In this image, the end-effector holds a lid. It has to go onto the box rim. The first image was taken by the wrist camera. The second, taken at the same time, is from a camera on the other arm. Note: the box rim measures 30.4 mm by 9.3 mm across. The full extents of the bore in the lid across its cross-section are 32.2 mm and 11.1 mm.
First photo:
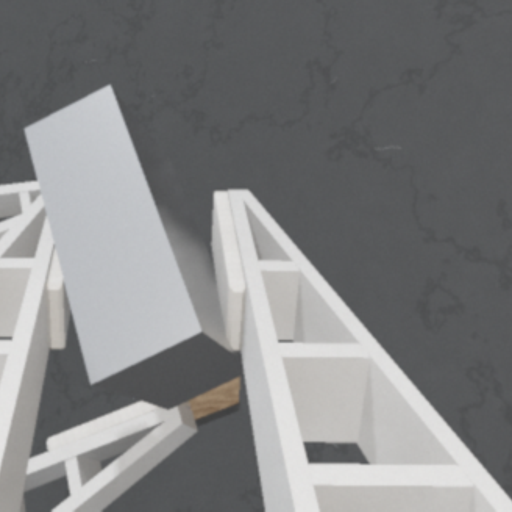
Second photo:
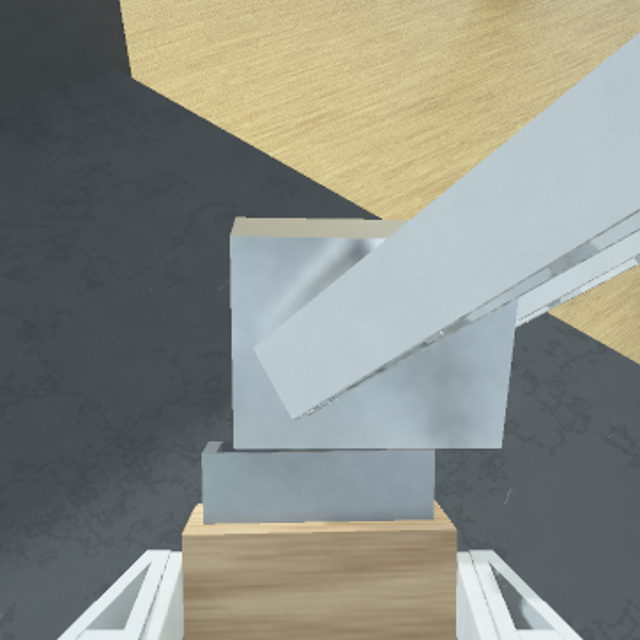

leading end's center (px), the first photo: (170, 274)
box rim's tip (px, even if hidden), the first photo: (157, 243)
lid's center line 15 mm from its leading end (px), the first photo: (136, 245)
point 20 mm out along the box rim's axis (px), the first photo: (146, 184)
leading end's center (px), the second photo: (363, 428)
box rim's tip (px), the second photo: (317, 445)
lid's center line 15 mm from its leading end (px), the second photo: (368, 322)
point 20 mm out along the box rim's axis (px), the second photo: (316, 297)
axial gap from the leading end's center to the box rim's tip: 2.2 mm
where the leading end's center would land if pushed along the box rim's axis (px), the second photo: (363, 444)
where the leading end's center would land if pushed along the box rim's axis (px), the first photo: (171, 279)

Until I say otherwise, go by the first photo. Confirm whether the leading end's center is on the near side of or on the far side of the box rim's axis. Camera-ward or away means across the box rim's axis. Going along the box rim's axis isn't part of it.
near side

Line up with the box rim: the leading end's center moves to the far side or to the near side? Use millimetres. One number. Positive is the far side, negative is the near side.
6.2

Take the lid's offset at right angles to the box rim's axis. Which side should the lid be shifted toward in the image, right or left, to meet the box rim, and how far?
Left, 1.1 mm

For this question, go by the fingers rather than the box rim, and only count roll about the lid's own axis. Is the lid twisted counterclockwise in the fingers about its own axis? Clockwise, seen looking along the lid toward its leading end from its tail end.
yes

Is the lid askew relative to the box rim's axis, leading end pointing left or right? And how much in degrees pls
right, 15.2°

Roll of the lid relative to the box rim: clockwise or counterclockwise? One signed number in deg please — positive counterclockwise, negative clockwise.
0.7

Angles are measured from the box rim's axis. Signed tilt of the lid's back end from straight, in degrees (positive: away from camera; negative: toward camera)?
-3.5°

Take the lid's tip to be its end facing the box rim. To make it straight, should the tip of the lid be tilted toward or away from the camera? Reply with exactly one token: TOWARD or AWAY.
TOWARD

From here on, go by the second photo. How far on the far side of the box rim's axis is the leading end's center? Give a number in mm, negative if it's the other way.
0.6
